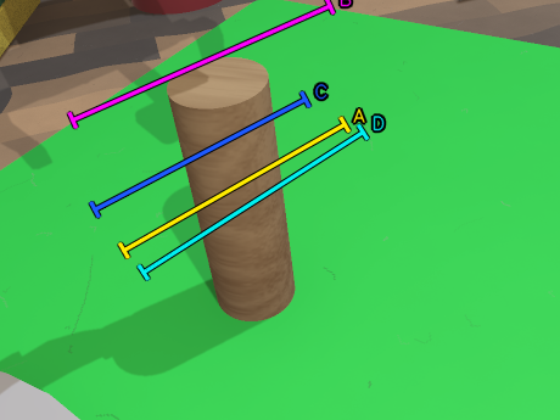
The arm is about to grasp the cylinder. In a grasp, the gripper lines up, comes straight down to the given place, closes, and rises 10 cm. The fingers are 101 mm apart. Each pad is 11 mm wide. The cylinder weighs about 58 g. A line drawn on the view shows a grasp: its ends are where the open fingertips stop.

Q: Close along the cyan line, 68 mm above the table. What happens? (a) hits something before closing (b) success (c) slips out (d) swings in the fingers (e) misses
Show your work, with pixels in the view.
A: Open fingertips: (143, 272) and (363, 132)
Way in: clear.
The fingers overlap it by 37 mm from their tips.
They meet a corner or a slope.
That's too steep for friction to hold.
Answer: c
